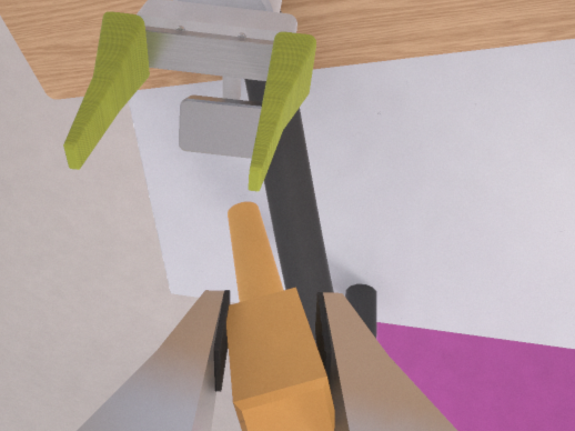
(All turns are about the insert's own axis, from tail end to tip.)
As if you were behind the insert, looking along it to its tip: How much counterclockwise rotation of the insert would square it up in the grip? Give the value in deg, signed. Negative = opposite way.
-13
